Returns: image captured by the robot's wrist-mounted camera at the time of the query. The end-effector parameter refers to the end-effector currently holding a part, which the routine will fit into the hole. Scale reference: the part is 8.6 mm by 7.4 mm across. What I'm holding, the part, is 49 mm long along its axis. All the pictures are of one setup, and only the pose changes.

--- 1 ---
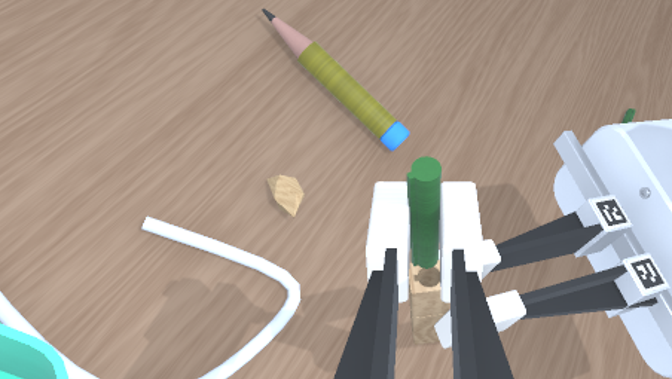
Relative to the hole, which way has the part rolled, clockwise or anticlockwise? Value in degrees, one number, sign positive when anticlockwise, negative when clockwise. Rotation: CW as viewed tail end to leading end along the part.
19

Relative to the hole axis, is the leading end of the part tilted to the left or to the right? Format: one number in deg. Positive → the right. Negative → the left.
0

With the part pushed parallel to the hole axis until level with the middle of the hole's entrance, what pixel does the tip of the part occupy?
[426, 272]

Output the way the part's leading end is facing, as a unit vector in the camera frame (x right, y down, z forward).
[0.01, 0.52, 0.85]

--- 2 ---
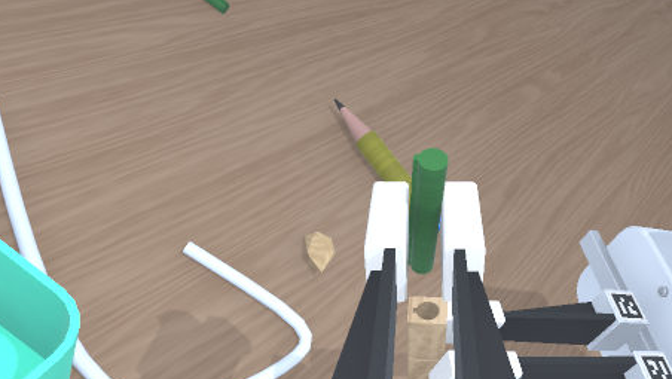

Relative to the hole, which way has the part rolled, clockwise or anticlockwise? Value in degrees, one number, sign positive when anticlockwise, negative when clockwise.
-4

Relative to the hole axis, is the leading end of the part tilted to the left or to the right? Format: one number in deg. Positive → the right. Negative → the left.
-3

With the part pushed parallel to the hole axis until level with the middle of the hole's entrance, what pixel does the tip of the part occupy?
[421, 309]

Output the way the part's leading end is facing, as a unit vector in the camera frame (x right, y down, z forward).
[-0.06, 0.60, 0.79]

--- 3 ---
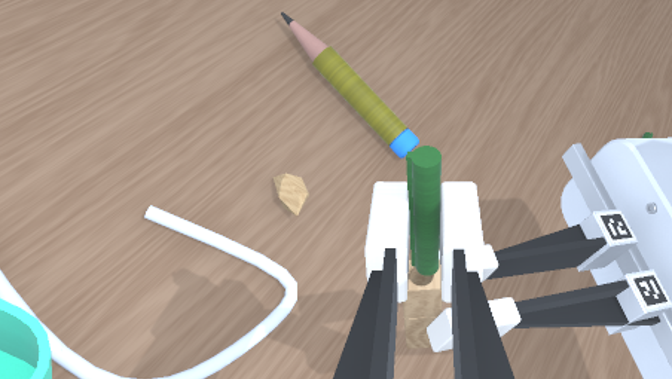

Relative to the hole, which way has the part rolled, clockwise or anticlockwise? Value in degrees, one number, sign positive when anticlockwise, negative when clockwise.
-14

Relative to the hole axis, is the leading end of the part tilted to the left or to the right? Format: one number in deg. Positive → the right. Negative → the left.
0

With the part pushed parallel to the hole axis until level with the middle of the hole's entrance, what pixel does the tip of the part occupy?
[427, 277]

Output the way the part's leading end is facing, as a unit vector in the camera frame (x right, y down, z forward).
[0.01, 0.63, 0.78]

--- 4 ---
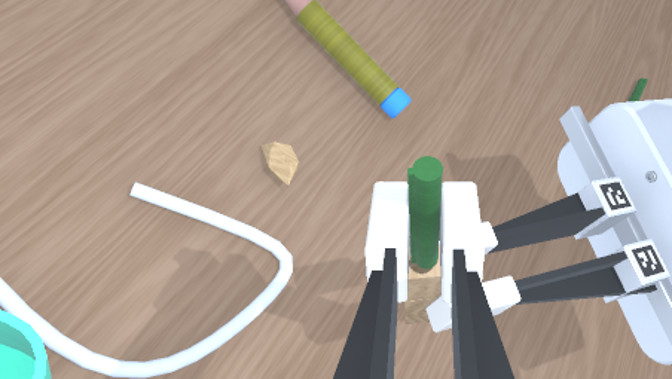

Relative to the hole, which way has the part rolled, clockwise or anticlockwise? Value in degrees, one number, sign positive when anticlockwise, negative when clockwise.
5

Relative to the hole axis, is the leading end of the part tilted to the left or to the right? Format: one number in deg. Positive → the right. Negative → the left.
1

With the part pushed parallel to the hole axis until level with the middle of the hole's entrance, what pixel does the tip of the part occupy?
[426, 260]

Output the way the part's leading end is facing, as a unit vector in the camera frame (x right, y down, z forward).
[0.00, 0.52, 0.85]

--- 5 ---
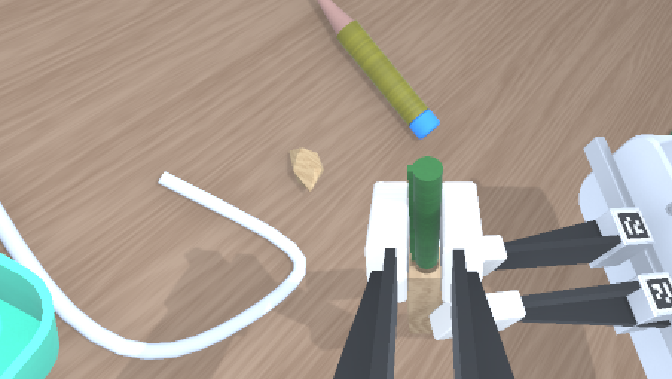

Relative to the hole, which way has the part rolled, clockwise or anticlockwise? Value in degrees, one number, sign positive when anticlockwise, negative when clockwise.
0

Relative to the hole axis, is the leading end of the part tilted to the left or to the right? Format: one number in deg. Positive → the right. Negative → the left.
0

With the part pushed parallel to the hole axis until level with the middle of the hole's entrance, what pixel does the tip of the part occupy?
[426, 262]

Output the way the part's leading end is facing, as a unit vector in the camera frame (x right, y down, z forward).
[0.00, 0.52, 0.85]

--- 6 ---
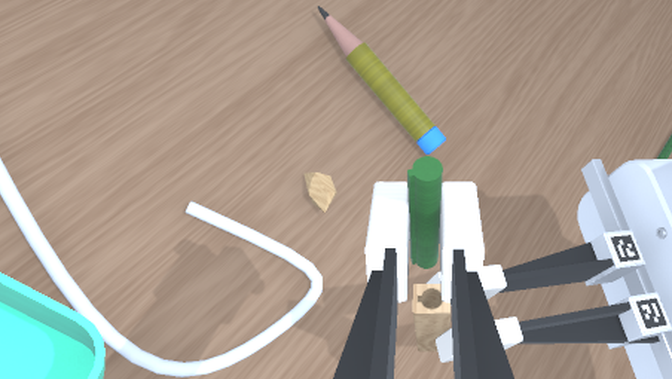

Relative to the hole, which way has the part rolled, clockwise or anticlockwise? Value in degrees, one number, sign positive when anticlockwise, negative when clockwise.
17

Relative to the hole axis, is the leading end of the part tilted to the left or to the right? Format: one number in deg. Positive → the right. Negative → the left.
-2

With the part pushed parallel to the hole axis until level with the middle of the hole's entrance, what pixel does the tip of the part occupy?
[427, 288]

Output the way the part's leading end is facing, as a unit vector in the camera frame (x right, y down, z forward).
[0.00, 0.52, 0.85]
